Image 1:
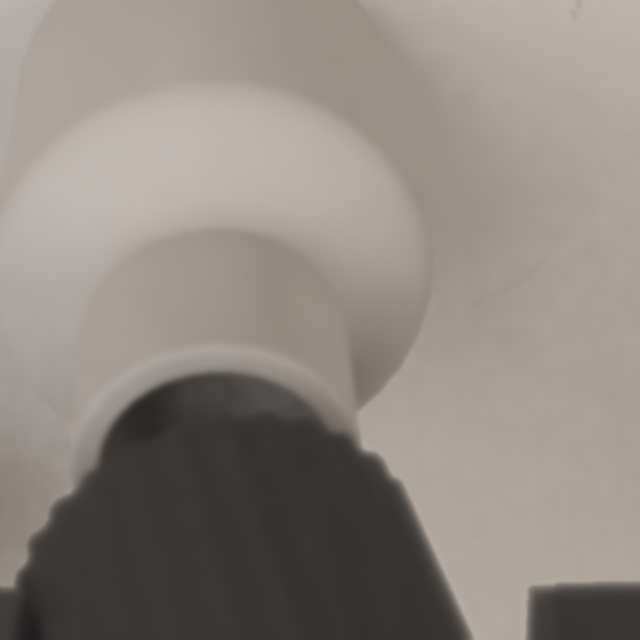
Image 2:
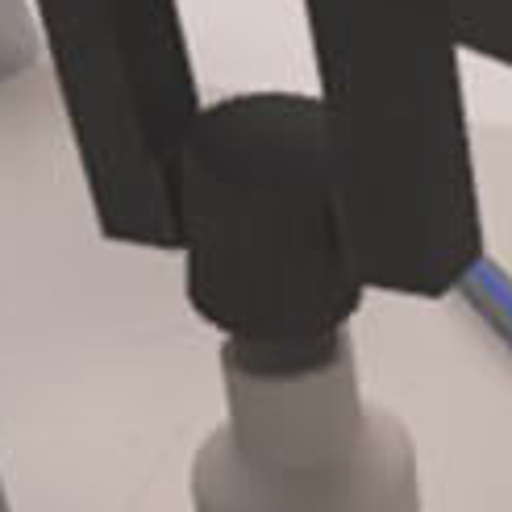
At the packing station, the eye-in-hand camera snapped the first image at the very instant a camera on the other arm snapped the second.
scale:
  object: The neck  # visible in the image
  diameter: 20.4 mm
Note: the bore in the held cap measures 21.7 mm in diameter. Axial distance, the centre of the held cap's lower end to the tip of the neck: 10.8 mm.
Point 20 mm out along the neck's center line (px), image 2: (269, 233)

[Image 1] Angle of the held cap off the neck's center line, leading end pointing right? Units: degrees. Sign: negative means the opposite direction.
-11

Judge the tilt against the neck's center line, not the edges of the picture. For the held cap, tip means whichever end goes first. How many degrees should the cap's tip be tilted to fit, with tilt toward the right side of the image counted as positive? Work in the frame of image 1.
11°
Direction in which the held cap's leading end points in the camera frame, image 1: [-0.27, -0.44, 0.86]
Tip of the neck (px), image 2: (285, 343)
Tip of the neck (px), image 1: (217, 469)
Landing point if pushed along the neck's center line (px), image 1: (217, 474)
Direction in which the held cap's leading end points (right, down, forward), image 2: [-0.16, 0.78, 0.60]
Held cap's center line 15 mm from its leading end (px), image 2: (278, 206)
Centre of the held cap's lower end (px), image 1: (220, 581)

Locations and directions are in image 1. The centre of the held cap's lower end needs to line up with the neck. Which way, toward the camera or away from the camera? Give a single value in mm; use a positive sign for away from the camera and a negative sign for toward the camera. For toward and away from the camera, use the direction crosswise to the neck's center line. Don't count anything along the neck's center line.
0

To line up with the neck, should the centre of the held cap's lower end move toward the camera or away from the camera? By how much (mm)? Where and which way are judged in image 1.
0 mm
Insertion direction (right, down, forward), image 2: [0.00, 0.84, 0.55]
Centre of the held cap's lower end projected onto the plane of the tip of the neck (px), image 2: (284, 344)

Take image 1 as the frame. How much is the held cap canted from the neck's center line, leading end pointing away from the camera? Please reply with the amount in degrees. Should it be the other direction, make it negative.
0
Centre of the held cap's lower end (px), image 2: (275, 286)
